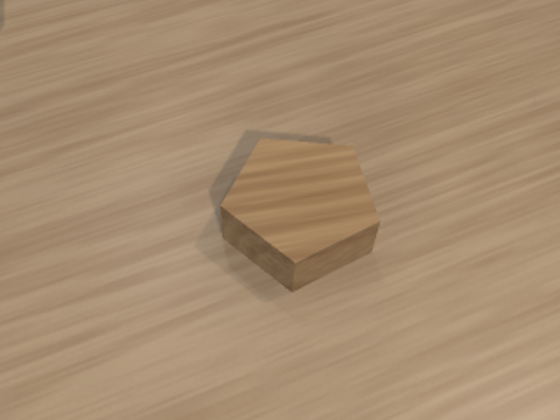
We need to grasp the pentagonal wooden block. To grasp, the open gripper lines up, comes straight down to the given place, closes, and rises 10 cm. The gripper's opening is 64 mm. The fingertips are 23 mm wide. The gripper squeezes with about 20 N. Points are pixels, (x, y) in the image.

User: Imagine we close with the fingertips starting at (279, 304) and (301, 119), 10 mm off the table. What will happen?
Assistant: It's held firmly, and lifts cleanly.
